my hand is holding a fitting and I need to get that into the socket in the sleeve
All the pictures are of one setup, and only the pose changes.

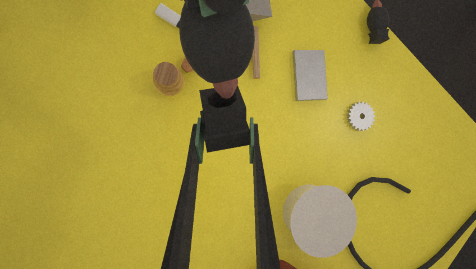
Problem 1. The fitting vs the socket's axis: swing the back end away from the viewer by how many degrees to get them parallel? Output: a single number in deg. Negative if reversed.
2

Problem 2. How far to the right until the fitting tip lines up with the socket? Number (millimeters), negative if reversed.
-2.7

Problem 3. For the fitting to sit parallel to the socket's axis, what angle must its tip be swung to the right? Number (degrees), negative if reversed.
-4

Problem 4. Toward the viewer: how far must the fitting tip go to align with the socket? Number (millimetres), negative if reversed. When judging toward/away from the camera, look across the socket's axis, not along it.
1.7
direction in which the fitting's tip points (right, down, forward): [0.10, 0.69, 0.72]
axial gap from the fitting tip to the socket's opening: 0.4 mm

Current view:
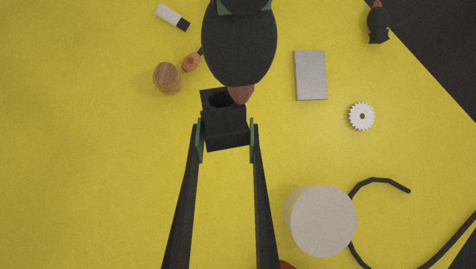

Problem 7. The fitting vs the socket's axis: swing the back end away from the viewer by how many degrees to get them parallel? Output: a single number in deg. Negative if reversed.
0

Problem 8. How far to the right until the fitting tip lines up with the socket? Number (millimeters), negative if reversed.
-8.9

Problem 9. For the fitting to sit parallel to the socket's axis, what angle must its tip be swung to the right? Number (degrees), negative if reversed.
0

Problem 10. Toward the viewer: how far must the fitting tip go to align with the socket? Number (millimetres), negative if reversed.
-3.7
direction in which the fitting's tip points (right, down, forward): [0.03, 0.73, 0.68]
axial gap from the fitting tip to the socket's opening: 0.2 mm

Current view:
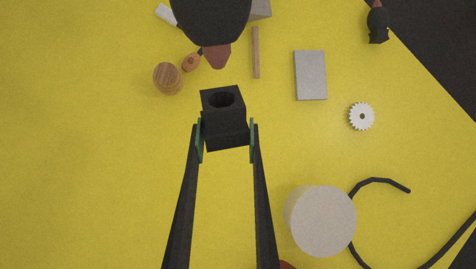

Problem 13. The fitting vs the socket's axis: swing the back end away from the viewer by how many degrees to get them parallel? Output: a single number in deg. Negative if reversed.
0

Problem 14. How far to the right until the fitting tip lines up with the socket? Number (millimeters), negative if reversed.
0.0

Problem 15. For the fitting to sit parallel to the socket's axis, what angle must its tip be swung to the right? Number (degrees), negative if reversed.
0

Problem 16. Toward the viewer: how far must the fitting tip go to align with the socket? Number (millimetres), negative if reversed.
0.0
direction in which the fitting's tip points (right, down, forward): [0.04, 0.73, 0.69]
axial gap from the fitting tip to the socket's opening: 16.2 mm

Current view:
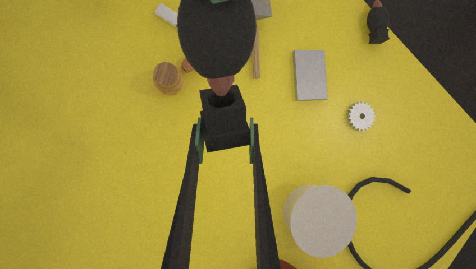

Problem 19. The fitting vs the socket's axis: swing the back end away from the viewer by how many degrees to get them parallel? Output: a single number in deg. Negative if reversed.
2

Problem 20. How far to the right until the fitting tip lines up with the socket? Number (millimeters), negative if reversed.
-0.1

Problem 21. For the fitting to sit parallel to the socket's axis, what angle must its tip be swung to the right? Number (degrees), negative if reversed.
2

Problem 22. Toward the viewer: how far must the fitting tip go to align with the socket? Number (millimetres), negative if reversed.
-2.1
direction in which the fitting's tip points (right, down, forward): [0.00, 0.70, 0.72]
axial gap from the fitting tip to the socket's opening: 4.6 mm

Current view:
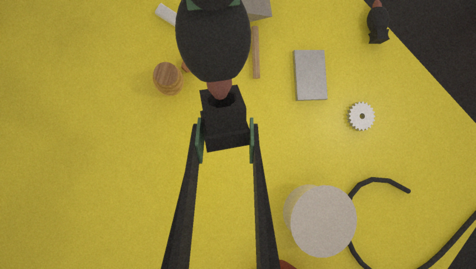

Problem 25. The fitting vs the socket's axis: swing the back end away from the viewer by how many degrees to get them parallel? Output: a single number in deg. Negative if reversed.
0

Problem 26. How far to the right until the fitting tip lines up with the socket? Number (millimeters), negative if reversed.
0.4

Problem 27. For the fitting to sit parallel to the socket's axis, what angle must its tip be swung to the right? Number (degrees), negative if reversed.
0

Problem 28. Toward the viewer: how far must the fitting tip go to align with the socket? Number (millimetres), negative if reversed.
0.1
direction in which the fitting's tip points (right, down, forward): [0.04, 0.72, 0.69]
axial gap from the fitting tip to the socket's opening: 1.1 mm

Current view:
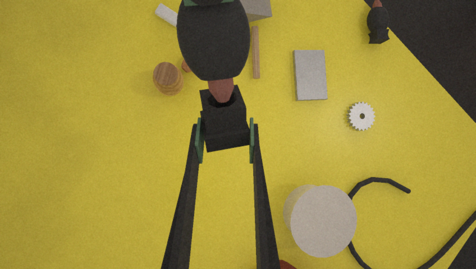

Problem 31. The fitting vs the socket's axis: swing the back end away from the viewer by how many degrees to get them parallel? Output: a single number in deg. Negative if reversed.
-12

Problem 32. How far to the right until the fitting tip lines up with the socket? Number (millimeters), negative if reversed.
-0.7

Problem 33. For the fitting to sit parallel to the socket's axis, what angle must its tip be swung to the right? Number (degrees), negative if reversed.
-2

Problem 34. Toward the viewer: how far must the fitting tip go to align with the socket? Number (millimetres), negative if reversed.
-2.7
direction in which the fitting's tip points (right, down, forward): [0.10, 0.85, 0.52]
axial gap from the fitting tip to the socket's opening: 0.7 mm

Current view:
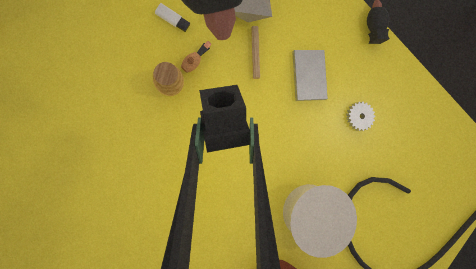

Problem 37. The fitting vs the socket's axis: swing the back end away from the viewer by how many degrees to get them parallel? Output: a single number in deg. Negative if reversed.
3

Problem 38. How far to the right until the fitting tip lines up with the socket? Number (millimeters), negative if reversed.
-3.1

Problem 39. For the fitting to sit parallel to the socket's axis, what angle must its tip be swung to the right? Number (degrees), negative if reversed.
-6

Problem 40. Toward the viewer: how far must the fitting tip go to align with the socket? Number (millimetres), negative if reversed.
-0.5
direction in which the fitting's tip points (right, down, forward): [0.14, 0.67, 0.73]
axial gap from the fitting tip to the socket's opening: 28.7 mm

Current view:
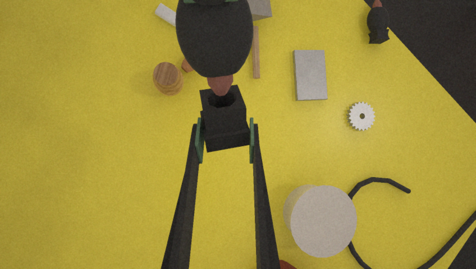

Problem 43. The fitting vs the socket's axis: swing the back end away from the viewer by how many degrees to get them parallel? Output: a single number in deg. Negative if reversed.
0

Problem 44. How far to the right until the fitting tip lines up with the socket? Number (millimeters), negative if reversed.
-0.1

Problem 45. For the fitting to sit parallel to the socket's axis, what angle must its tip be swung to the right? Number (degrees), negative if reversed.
0

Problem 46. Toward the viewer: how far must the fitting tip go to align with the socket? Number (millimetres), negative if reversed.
-0.8
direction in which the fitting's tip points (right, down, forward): [0.03, 0.73, 0.69]
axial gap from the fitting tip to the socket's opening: 3.6 mm
